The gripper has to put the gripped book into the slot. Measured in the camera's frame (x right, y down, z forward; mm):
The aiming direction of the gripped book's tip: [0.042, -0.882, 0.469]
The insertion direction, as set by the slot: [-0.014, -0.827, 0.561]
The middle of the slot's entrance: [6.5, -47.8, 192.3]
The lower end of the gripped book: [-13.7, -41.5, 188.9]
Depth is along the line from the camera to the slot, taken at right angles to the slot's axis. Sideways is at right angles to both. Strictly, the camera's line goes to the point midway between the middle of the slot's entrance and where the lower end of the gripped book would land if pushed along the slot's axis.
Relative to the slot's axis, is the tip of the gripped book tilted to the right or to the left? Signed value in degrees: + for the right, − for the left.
3
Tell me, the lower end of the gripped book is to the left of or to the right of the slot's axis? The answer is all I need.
left
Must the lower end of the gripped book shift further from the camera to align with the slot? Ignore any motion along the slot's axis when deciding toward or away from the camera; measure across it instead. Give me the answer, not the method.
no
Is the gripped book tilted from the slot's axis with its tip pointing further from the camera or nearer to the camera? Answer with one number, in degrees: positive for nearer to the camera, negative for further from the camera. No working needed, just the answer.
6
